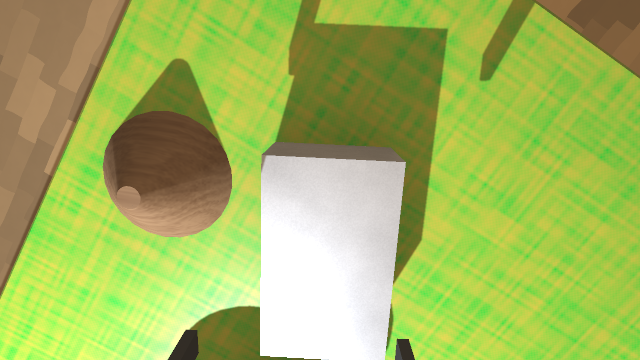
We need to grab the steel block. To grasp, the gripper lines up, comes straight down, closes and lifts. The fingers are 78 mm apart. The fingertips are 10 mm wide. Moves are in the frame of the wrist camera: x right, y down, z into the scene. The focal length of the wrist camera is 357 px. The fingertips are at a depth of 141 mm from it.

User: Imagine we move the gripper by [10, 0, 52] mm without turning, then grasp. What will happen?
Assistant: It swings in the fingers, since they grip too far from its center of mass.

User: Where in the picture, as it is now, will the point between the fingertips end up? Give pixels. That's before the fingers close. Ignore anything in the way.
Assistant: [321, 300]

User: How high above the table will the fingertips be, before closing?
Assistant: 25 mm

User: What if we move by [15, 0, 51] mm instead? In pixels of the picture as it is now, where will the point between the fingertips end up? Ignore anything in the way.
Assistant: [330, 300]

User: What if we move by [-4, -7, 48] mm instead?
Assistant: [295, 288]

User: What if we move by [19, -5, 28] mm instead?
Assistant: [339, 306]

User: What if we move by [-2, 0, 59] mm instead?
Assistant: [300, 295]

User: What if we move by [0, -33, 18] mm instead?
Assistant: [299, 250]

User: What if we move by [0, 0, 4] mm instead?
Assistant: [297, 339]

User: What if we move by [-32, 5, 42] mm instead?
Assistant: [239, 316]
